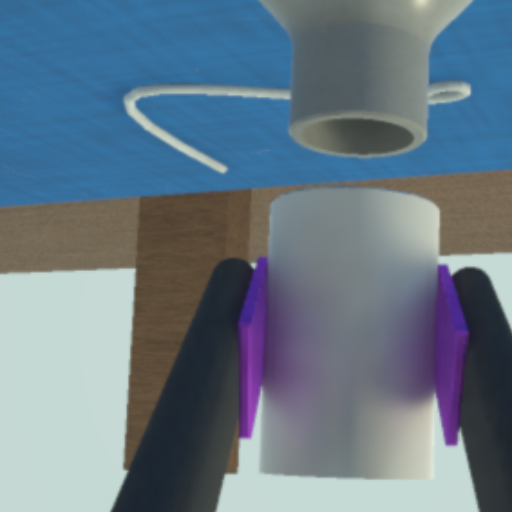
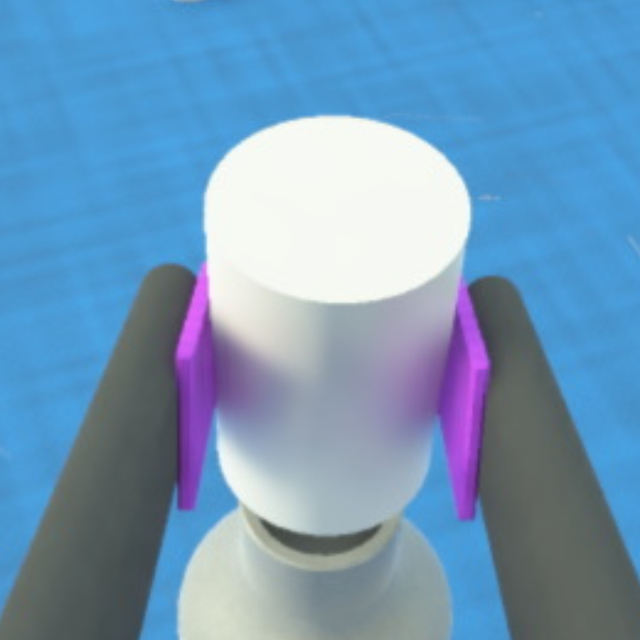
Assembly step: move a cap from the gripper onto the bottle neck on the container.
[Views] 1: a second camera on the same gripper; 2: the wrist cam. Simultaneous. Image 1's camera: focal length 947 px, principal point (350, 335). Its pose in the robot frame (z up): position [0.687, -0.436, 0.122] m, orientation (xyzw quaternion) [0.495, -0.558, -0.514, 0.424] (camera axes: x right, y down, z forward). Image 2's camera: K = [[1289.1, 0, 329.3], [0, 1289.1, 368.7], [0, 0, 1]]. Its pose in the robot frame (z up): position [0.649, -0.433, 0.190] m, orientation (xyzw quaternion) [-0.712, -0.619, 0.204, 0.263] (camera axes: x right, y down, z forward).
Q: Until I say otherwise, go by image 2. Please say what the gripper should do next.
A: It's lined up and straight, so push it straight on.
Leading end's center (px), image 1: (355, 208)
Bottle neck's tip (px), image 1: (357, 137)
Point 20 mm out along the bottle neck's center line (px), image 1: (351, 310)
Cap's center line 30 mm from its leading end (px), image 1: (345, 474)
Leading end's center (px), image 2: (324, 446)
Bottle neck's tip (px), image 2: (321, 496)
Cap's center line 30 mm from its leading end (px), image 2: (338, 204)
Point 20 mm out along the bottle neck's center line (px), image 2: (329, 364)
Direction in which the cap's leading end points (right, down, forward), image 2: [-0.03, 0.63, 0.78]
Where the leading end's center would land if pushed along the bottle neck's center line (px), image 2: (321, 496)
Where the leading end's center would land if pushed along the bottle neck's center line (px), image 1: (357, 137)
